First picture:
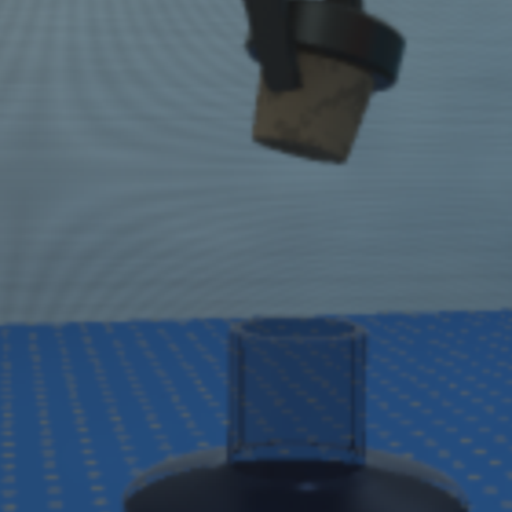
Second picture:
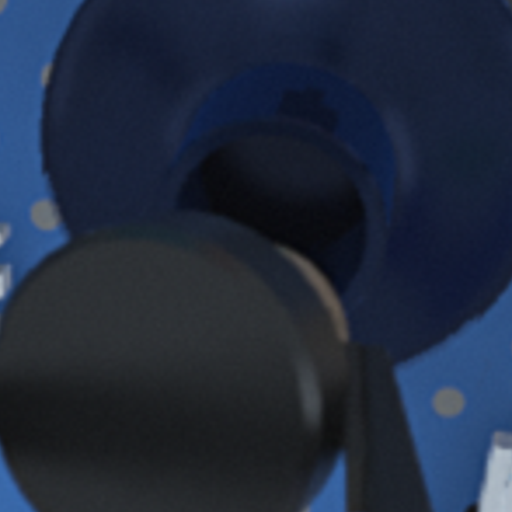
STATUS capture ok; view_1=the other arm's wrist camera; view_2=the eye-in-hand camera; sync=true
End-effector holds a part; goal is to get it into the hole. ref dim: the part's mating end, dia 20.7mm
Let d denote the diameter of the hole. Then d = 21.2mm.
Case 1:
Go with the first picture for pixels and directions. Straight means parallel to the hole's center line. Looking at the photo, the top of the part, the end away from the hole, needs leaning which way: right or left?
left
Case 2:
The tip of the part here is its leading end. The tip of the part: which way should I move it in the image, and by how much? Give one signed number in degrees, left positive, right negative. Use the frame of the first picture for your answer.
-13°
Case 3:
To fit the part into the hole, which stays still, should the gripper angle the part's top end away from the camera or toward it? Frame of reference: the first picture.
Angle the top end 11 degrees toward the camera.
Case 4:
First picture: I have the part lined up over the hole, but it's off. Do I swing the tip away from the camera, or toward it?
Away from the camera.
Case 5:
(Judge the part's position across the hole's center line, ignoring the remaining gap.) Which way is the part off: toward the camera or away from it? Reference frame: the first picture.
Toward the camera, 1.9 mm.
